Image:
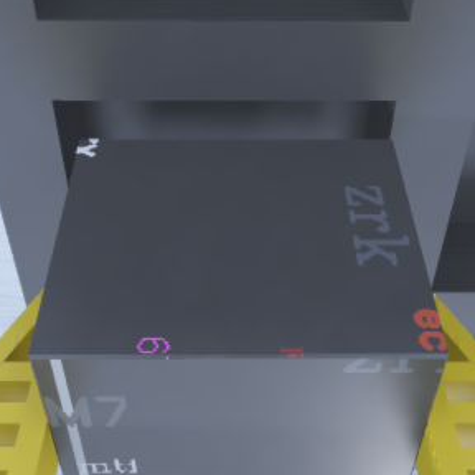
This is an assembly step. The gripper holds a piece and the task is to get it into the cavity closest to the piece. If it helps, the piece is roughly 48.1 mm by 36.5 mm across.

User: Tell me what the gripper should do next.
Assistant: It's lined up and straight, so guide it straight in.

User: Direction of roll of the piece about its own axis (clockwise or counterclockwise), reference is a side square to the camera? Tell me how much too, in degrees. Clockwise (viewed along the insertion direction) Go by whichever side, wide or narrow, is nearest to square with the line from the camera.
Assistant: Clockwise, 1°

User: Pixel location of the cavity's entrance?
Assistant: [225, 207]

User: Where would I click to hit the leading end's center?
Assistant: [236, 228]

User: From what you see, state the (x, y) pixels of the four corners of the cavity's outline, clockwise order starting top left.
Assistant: [51, 100], [396, 100], [363, 292], [87, 292]

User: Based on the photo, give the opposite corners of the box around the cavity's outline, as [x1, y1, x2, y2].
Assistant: [51, 100, 396, 292]

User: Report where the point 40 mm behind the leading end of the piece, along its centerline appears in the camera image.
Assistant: [237, 421]

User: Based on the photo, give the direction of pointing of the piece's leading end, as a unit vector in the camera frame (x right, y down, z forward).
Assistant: [-0.01, -0.71, 0.71]

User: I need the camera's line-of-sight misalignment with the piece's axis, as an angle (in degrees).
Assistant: 40°

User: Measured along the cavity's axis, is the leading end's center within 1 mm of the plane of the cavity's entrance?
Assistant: No

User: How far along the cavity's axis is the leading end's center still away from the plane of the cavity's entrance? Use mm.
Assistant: 6.6 mm

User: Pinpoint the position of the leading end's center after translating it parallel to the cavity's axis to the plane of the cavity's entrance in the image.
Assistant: [235, 204]
